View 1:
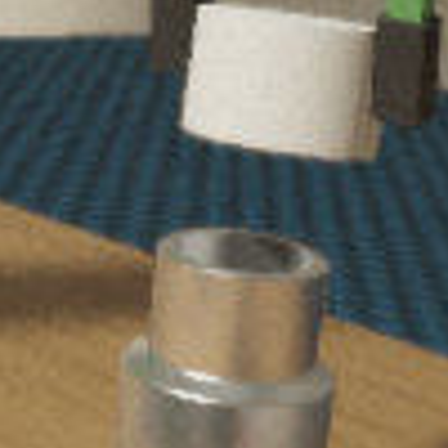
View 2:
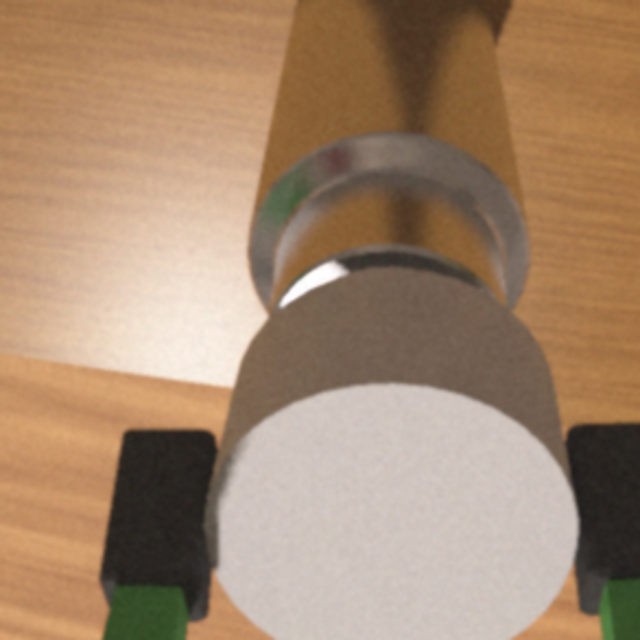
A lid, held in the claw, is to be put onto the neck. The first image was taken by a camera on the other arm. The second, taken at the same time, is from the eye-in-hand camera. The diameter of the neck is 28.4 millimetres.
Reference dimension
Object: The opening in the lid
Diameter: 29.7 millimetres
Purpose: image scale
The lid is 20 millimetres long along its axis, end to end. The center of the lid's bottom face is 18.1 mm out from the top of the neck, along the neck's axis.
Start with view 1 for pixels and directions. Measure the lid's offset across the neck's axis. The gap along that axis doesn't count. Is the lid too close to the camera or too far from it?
Too far

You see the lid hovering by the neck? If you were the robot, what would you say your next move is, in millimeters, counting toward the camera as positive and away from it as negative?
+5 mm

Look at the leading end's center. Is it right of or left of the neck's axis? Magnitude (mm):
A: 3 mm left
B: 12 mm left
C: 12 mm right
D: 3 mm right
D

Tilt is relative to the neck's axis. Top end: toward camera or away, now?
away

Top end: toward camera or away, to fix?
toward

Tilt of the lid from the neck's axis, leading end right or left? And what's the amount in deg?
1° left
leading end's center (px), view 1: (279, 140)
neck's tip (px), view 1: (244, 251)
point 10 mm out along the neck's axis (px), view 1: (251, 192)
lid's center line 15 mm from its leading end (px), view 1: (292, 50)
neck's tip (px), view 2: (388, 353)
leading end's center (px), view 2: (394, 411)
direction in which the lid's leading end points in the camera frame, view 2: [0.02, -0.41, 0.91]
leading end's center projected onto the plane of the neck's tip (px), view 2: (394, 309)
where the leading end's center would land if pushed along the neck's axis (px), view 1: (265, 246)

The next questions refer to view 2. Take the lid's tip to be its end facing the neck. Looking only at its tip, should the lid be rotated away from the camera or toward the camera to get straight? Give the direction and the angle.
Toward the camera, 5°

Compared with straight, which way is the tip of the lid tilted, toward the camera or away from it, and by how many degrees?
Away from the camera, 5°
